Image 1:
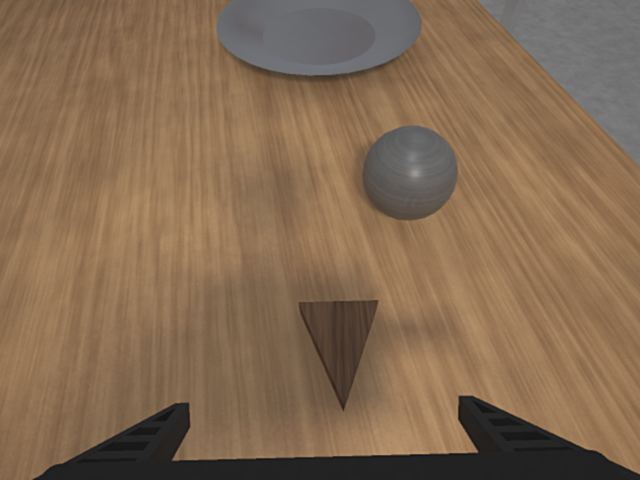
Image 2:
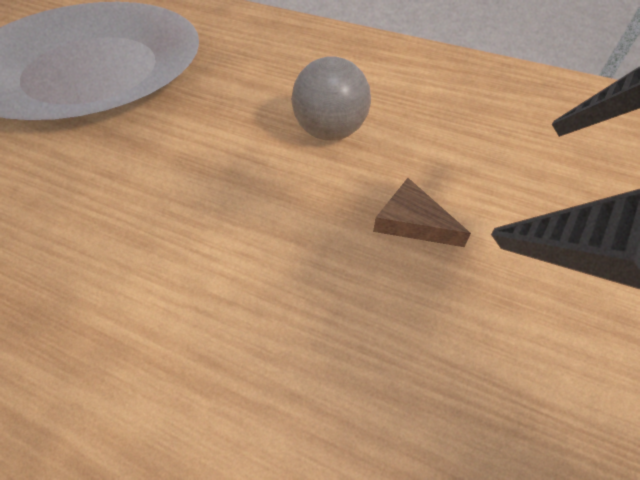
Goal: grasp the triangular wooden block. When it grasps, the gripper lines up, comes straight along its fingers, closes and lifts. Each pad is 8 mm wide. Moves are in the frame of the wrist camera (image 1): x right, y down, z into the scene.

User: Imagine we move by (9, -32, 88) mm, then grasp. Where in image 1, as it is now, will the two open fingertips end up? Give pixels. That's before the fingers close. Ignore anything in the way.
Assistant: (261, 284) and (417, 280)

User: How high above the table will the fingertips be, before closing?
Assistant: 23 mm

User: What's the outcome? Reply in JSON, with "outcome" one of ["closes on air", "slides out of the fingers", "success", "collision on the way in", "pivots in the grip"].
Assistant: {"outcome": "closes on air"}

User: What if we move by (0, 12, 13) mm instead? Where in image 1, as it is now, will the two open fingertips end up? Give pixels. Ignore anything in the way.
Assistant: (202, 431) and (444, 424)

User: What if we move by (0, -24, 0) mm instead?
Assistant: (189, 339) and (458, 332)

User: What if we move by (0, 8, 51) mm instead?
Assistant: (228, 381) and (417, 376)

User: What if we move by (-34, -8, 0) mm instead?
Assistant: (85, 390) and (353, 384)
